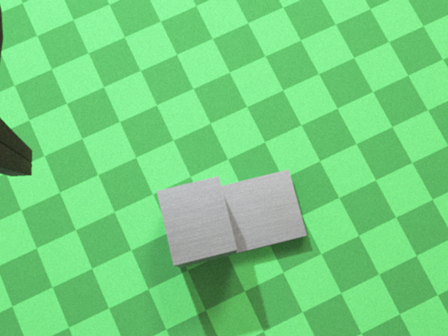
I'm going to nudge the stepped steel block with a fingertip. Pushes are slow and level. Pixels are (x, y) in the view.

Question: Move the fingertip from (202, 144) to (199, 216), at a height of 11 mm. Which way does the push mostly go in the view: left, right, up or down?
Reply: down

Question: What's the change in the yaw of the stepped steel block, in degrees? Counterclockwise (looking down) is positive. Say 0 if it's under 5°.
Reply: 14
